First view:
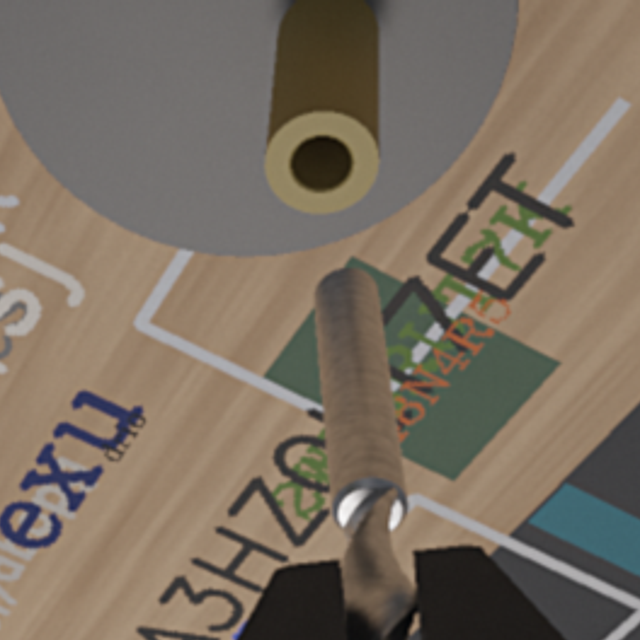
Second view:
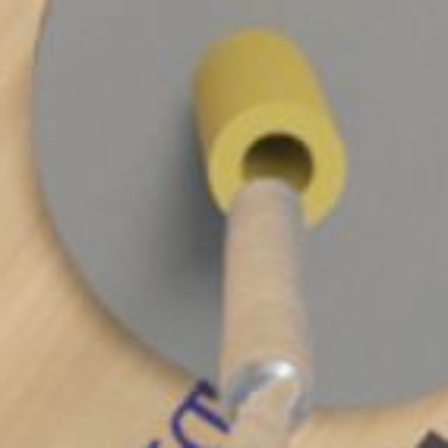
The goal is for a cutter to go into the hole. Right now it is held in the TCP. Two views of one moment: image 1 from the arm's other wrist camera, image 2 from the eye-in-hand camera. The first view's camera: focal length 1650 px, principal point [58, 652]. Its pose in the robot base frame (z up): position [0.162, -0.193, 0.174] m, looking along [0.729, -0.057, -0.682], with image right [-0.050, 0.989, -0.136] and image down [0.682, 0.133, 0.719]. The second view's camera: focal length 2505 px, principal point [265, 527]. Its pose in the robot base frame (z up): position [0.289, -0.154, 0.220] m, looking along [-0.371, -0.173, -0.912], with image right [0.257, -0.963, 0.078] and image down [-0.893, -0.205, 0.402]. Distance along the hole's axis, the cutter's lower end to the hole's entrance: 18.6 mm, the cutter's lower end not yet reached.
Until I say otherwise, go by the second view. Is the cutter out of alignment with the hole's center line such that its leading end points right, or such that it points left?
right

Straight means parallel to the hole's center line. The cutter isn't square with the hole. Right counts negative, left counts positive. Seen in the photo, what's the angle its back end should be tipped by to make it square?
-5.5°

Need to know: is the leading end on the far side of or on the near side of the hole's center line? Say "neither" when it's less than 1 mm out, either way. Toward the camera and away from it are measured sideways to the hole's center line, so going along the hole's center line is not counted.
near side

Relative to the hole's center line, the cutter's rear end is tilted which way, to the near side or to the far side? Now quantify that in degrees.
3.0 deg to the far side

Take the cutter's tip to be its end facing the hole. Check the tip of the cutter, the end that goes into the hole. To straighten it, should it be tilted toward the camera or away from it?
Away from it

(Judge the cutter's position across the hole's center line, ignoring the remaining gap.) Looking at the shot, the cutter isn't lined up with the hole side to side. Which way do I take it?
Right

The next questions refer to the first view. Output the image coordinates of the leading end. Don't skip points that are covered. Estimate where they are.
[345, 292]

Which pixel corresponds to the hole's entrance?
[321, 164]

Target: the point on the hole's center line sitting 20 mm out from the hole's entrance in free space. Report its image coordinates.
[315, 284]

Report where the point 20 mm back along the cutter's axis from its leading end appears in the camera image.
[359, 420]

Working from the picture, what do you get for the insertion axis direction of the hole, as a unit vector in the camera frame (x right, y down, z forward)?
[0.14, -0.72, 0.68]

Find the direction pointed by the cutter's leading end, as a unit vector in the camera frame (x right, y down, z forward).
[0.07, -0.66, 0.75]

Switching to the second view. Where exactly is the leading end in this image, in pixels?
[266, 211]

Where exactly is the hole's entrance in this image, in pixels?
[277, 168]

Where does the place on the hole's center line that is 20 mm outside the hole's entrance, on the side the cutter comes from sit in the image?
[301, 245]

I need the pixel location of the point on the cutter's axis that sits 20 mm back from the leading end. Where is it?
[266, 325]

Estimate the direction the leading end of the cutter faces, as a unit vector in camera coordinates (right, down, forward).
[0.00, -0.47, 0.88]

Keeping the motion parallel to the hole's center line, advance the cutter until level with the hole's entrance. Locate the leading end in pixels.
[247, 143]

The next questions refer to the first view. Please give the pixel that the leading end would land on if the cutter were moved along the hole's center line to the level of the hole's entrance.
[348, 180]

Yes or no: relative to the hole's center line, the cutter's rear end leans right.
yes

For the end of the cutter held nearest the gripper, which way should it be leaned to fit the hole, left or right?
left

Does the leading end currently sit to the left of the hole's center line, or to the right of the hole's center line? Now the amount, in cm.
0.3 cm right

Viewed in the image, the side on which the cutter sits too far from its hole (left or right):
Right
